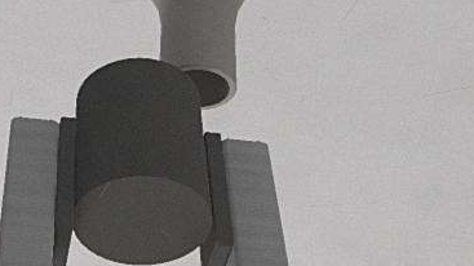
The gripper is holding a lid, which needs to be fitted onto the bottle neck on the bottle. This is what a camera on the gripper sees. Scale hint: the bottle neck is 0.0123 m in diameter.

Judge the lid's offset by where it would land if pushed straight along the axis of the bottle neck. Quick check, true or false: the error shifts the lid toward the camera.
True
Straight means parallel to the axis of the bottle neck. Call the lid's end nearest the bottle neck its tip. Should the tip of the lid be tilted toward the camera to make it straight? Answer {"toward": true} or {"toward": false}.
{"toward": true}
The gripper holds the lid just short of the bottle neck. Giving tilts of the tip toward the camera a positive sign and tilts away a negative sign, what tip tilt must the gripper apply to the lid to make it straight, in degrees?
+10°
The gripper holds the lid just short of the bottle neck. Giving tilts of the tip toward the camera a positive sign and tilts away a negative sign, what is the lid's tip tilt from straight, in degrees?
-10°
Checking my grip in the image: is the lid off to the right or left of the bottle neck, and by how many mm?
Left, 9.2 mm
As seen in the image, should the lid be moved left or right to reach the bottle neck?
Right
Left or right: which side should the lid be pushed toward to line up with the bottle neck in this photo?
right
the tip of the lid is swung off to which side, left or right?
left
